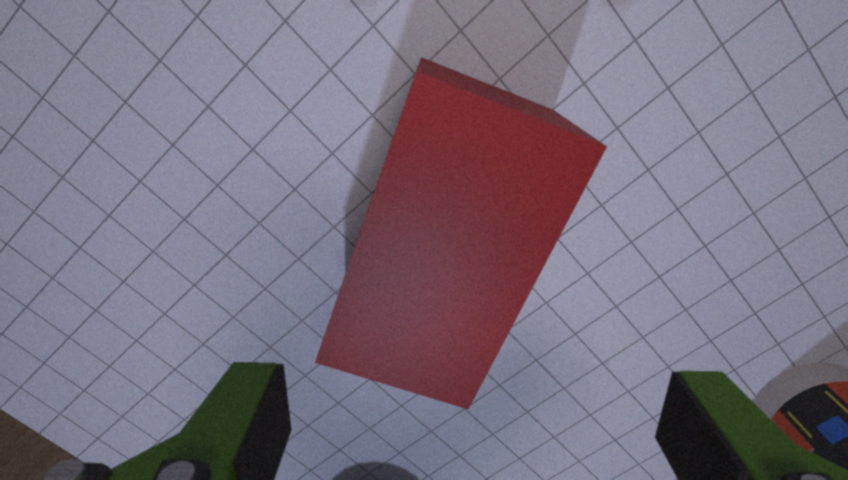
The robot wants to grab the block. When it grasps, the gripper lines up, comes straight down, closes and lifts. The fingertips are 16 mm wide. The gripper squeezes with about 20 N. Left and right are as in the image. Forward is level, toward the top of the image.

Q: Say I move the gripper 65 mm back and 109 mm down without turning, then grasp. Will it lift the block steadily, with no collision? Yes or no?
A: No
